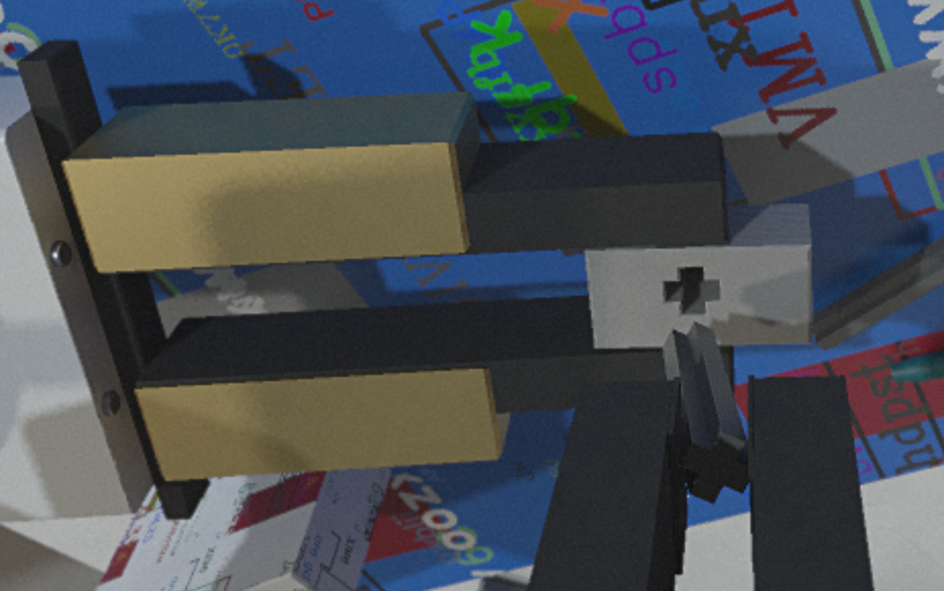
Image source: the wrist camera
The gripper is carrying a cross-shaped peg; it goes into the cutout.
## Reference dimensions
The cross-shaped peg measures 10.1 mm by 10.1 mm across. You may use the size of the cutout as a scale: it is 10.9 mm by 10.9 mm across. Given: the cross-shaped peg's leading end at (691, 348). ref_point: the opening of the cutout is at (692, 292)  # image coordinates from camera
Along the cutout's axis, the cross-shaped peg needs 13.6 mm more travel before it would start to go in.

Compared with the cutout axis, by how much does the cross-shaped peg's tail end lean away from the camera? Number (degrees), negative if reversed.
-18

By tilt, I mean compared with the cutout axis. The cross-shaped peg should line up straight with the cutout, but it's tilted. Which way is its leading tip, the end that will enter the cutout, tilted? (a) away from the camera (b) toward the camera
a

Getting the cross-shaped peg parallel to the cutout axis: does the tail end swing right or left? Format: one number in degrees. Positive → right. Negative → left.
-5

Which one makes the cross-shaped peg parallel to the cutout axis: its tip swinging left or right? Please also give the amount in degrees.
5° right

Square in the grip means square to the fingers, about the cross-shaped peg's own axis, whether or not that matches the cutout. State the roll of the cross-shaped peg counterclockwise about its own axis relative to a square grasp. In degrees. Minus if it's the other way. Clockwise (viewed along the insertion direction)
-29

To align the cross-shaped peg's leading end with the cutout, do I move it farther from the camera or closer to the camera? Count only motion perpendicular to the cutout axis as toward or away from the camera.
closer

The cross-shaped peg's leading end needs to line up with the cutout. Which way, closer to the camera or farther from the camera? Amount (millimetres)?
4 mm closer

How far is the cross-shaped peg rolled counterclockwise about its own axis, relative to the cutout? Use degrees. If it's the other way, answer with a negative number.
-30

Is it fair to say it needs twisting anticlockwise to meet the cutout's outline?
Yes

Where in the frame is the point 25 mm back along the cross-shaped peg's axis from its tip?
(700, 390)

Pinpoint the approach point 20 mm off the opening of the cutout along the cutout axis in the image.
(687, 349)

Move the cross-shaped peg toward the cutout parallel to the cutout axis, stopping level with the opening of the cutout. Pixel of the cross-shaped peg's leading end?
(694, 310)

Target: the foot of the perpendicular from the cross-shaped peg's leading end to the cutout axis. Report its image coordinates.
(689, 330)
